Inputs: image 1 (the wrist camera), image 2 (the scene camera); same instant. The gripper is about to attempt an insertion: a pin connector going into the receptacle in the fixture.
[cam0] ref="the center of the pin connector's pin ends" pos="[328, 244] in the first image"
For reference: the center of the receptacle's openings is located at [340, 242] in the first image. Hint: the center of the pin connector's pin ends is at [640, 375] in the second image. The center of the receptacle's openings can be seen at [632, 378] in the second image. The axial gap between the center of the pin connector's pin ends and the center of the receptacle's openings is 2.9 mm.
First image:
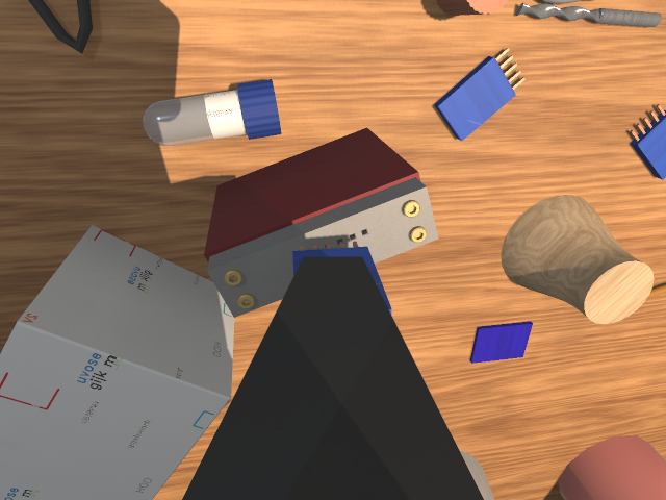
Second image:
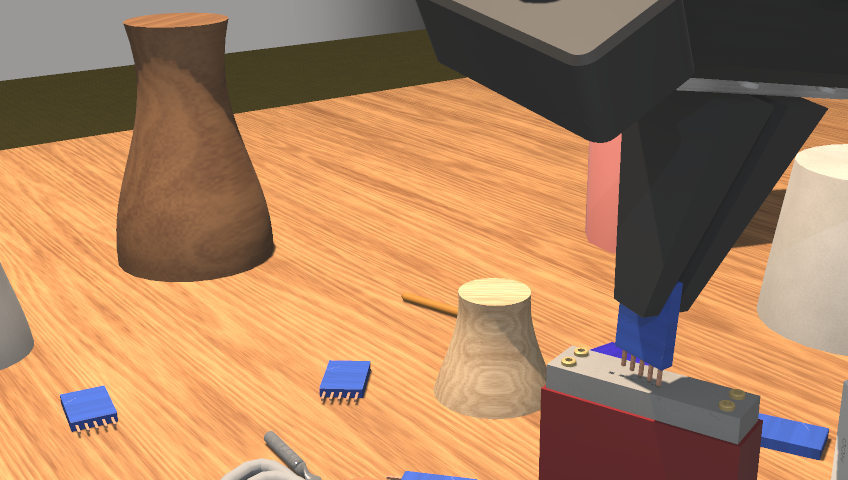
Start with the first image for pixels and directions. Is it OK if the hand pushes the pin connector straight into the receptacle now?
No. Tilt the pin connector's back end 4 deg to the right, pivoting on its tip. Twist it 18 deg anticlockwise, as seen from its back end. Shift the pin connector 3.3 mm to the right and 2.2 mm away from the viewer. Then slide it straight in.
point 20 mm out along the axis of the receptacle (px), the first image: [357, 280]
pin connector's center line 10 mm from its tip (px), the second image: [644, 345]
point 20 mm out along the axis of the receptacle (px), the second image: [636, 317]
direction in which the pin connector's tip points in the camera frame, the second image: [-0.03, 0.92, 0.39]
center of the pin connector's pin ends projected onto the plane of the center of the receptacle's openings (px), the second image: [640, 383]
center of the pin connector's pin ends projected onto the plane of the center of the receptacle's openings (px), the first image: [326, 239]
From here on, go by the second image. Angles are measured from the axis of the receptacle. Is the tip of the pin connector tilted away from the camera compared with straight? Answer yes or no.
yes
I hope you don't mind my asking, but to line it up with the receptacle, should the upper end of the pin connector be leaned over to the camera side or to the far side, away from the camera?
Far side
